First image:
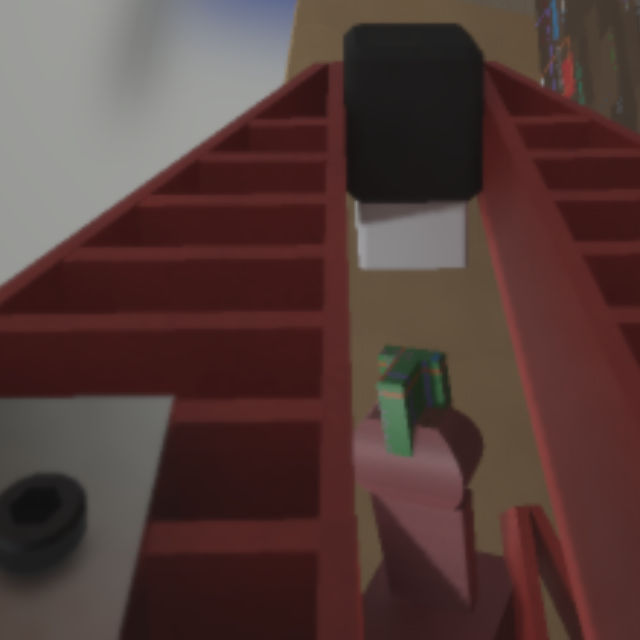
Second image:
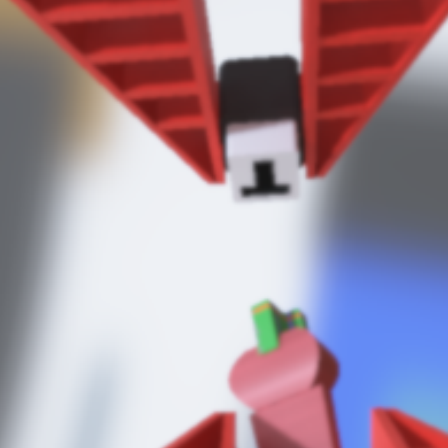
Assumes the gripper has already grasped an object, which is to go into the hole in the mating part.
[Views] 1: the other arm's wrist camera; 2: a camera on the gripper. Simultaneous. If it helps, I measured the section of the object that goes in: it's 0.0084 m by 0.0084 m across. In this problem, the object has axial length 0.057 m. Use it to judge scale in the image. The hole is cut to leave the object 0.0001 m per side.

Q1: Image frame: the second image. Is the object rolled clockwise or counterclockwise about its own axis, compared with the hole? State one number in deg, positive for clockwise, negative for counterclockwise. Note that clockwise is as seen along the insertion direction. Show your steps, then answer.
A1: Across its tip, its midline runs from (250, 322) to (292, 303)
Matched to the hole, that would run from (247, 316) to (295, 308)
So it's rolled about 27° counterclockwise
Answer: -27
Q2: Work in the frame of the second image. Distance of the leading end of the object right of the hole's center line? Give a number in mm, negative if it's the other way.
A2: +0.1
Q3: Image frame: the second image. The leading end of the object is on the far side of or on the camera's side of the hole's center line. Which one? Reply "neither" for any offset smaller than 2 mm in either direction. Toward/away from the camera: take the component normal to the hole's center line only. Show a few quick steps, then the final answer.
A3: The second image: tip at (271, 312), hole at (264, 178)
The first image: tip at (402, 365), hole at (410, 245)
Let g be the gap along the axis, d the offset away from the second image's camera, and s the offset to the right in the second image
s ≈ 0.1 mm
In the second image it looks 21.8 mm out along the axis: 0.72 g + 0.7 d = 21.8
In the first image it looks 14.2 mm out along the axis: 0.92 g - 0.4 d - 0.04 s = 14.2
Solving: g = 20.0 mm, d = 10.5 mm
Answer: Far side
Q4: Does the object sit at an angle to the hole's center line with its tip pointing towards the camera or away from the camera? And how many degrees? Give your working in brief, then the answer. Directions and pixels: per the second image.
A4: Tip at (271, 312)
20 mm back along its center line: (294, 422)
If it were straight, that would be at (276, 424)
The difference has a component of 0.2 px towards the camera
At about 2.95 px/mm, that's 0.2 / 2.95 = 0.1 mm
Its back end leans asin(0.1 / 20) = 0° that way
Answer: 0 degrees
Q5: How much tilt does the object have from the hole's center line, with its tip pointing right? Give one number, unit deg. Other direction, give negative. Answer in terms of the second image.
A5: -8
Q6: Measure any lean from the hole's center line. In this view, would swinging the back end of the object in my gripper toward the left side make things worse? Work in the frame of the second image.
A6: No
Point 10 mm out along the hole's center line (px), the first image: (410, 330)
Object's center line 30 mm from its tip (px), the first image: (433, 585)
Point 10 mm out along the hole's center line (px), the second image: (266, 223)
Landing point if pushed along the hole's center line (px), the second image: (267, 219)
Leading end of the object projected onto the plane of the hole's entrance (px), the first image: (402, 209)
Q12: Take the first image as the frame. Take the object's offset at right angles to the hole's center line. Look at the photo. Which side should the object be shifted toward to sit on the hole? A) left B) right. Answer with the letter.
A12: B
